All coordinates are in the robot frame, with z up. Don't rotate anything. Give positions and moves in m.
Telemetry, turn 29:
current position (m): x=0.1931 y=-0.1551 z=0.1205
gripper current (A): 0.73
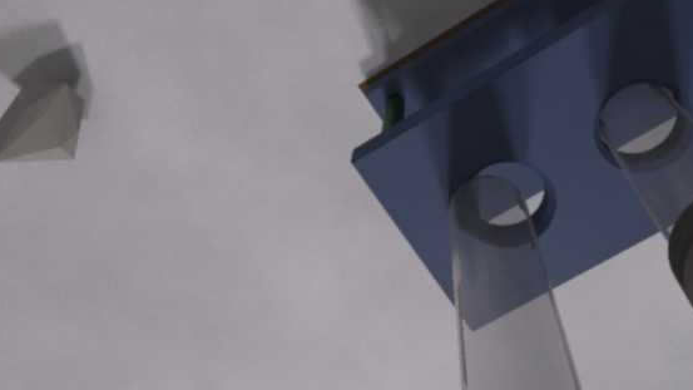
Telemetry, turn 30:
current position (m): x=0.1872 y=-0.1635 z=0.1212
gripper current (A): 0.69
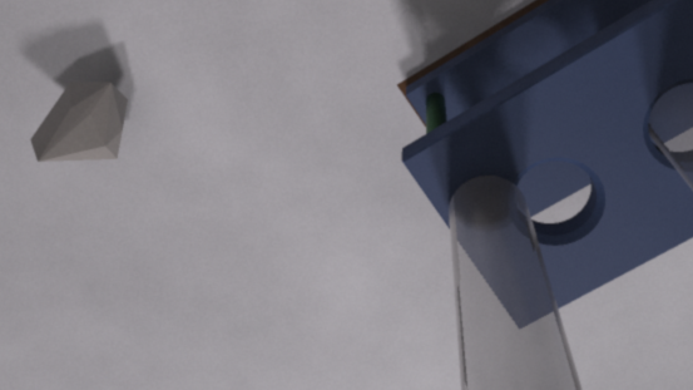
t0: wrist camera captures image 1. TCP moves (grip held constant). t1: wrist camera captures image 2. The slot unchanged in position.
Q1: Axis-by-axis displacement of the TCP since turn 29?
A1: x=-0.0059 y=-0.0084 z=0.0007
